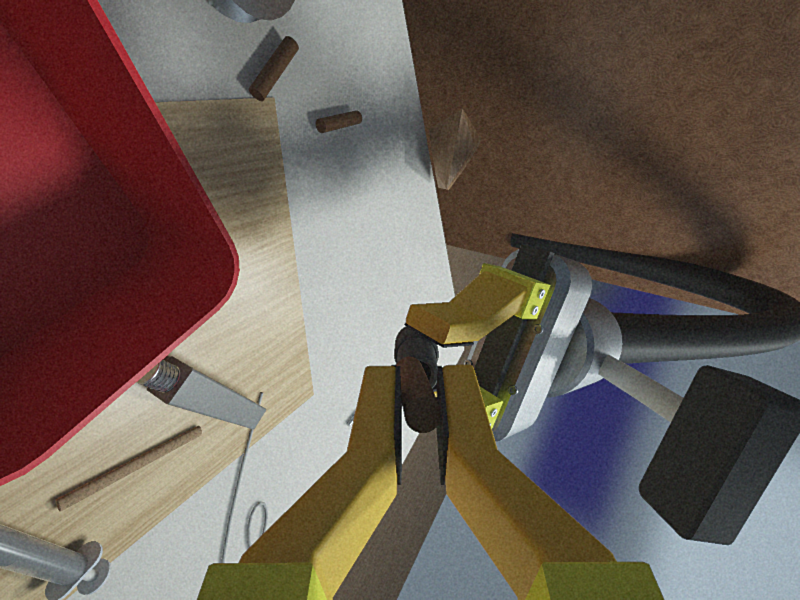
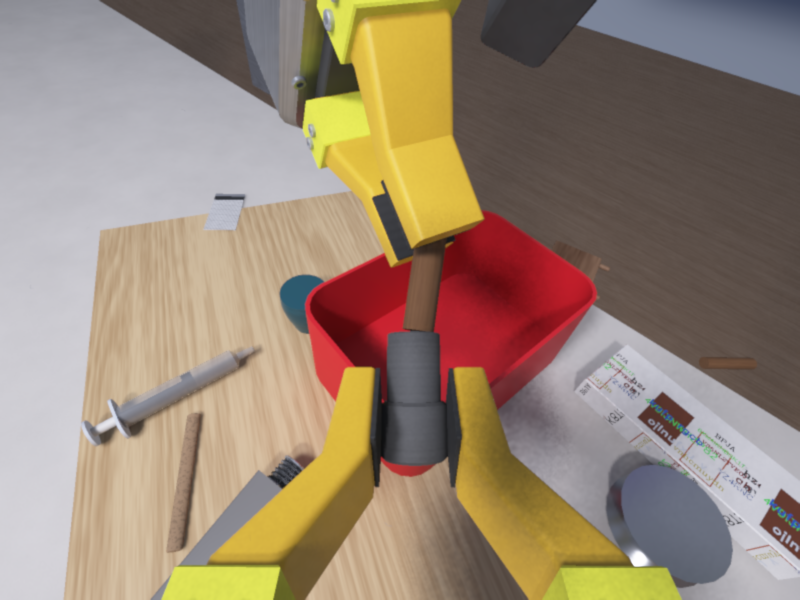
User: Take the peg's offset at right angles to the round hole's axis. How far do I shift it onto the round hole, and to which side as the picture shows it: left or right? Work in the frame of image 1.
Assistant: 2.9 mm to the right
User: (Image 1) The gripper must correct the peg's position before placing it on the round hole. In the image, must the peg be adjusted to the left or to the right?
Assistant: To the right
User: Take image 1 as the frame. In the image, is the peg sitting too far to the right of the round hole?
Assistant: No
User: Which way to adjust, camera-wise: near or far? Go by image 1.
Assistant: Far.
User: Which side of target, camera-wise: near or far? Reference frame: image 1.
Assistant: Near.
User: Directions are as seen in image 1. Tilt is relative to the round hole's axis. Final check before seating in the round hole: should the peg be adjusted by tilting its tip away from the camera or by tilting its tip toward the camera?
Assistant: It should be adjusted by tilting its tip 7.0° toward the camera.
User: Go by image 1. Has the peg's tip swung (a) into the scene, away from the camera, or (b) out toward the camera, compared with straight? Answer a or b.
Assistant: a
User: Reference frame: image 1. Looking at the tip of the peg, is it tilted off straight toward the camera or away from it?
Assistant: Away
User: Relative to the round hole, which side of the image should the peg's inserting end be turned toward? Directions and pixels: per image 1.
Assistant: Right
